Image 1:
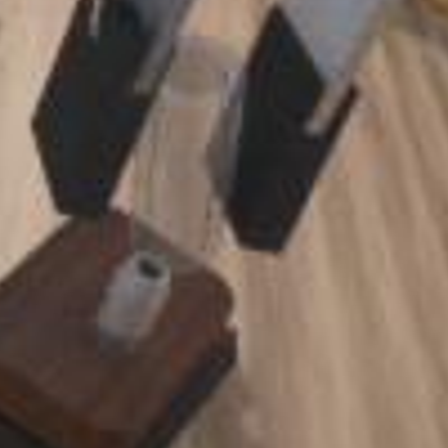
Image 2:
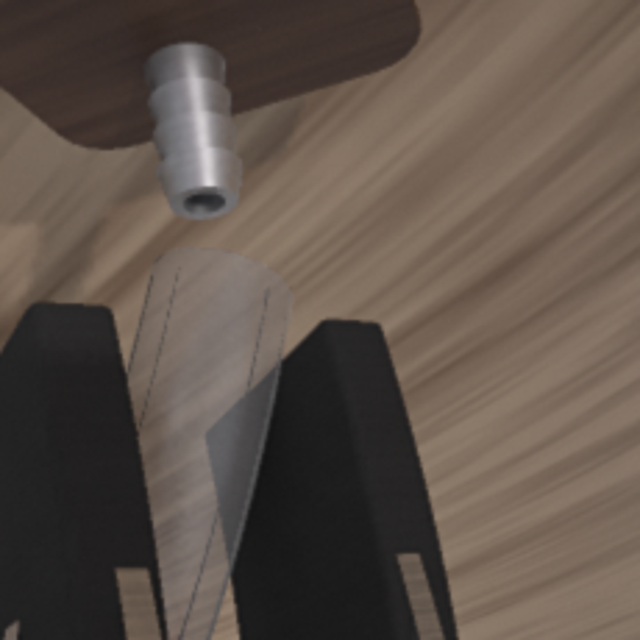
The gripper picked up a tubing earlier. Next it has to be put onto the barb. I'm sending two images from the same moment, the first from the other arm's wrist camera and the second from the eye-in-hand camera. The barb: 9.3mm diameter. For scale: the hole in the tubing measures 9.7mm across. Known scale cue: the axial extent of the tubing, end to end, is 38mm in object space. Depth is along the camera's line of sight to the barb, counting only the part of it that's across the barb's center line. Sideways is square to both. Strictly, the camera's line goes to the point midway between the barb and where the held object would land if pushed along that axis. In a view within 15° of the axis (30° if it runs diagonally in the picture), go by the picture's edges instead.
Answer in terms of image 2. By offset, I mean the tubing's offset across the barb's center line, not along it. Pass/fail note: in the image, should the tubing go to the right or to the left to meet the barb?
To the left
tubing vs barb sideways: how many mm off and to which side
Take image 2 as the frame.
1.0 mm, right
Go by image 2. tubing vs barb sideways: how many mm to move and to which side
1.0 mm, left
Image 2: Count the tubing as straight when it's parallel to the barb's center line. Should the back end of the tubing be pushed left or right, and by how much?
Right, 16°
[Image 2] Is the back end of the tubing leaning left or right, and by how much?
Left, 16°
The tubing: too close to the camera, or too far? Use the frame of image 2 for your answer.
Too far
